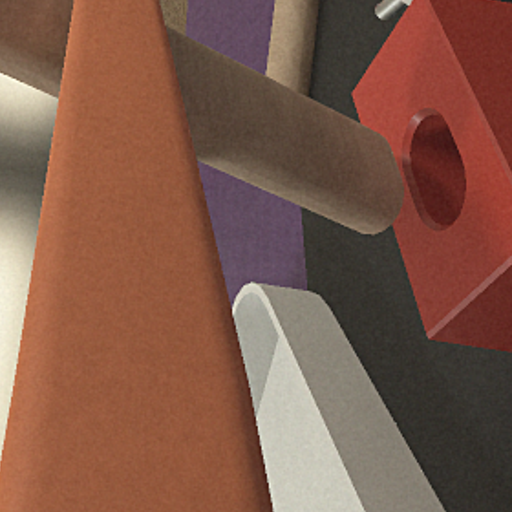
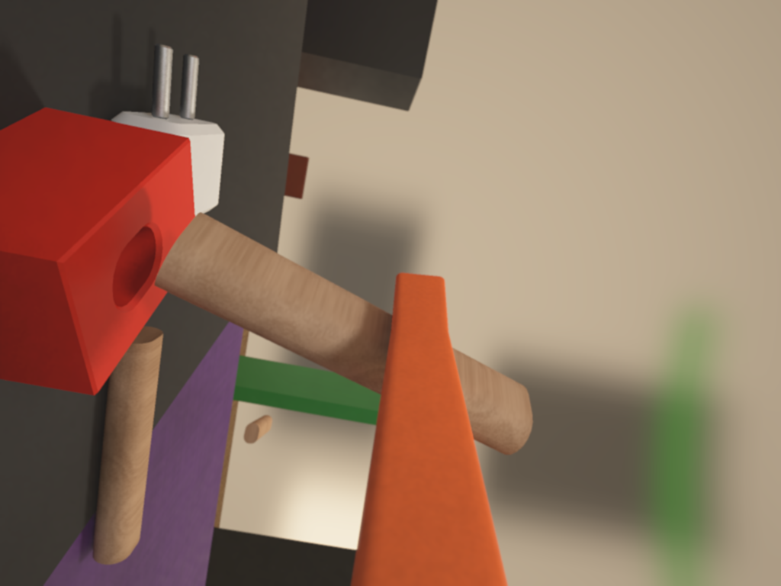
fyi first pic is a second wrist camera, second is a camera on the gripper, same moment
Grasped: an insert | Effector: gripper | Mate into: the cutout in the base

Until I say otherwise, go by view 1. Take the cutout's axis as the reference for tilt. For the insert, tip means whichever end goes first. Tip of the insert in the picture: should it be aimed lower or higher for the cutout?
higher
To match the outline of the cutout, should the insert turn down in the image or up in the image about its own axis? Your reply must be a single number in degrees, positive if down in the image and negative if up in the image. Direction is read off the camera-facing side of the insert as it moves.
0
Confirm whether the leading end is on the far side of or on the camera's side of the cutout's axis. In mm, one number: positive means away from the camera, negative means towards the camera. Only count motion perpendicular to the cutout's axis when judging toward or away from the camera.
5
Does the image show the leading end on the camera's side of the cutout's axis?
No
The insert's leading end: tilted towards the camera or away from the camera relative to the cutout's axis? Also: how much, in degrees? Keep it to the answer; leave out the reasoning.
17° away
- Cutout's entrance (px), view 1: x=431, y=167
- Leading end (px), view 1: x=367, y=180
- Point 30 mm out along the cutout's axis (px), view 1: x=250, y=136
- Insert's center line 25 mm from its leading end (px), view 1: x=250, y=125
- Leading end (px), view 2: x=178, y=247
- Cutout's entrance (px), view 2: x=139, y=266
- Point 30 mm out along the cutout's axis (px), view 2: x=294, y=296
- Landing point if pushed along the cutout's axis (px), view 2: x=136, y=239
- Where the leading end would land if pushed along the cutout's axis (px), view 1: x=412, y=188
